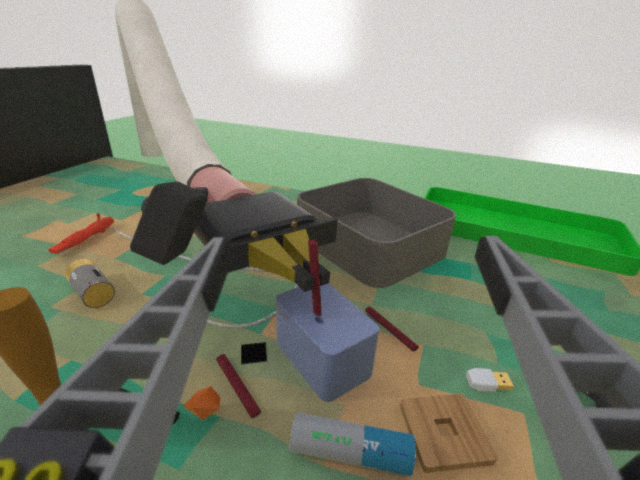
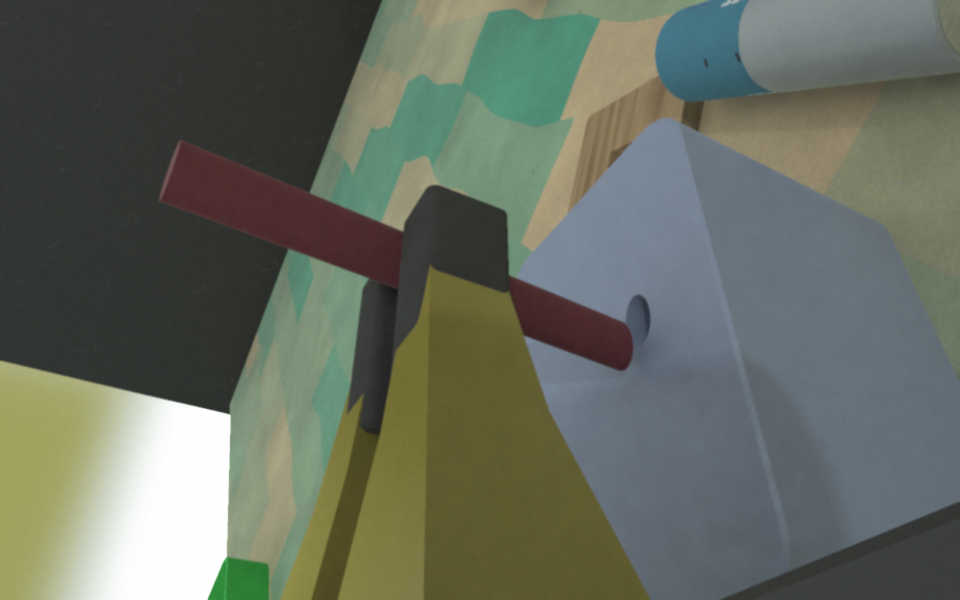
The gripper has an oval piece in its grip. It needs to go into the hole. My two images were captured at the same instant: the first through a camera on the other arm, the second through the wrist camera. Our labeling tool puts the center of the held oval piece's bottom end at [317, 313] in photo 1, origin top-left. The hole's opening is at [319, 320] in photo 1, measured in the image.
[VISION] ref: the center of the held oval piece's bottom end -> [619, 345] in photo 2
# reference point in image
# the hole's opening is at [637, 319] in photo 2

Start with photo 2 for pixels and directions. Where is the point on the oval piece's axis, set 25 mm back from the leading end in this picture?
[459, 283]
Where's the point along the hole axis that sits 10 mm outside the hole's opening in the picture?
[576, 297]
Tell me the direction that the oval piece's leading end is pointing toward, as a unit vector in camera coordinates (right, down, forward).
[0.83, 0.32, 0.46]
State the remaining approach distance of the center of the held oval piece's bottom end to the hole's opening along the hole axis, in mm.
3 mm
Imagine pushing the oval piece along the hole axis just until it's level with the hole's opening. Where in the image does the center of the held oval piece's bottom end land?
[635, 350]
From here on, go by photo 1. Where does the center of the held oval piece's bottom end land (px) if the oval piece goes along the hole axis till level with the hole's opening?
[317, 315]
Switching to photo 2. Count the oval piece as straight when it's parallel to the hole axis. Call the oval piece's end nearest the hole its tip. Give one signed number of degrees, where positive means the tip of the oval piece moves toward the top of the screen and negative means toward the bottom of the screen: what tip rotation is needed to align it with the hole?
2
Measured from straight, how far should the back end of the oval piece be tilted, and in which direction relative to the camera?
5°, away from the camera
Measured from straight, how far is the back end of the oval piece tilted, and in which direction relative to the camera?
5°, toward the camera
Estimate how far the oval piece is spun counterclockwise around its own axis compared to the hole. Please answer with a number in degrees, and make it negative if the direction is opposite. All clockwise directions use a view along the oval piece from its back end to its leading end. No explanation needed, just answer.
4
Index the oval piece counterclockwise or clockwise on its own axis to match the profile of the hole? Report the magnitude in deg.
4° clockwise
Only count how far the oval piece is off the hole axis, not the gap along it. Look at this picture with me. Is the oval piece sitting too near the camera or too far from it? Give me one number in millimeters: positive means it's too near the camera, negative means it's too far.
+2 mm
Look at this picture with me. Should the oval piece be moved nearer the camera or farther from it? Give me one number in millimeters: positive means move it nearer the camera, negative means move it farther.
-2 mm
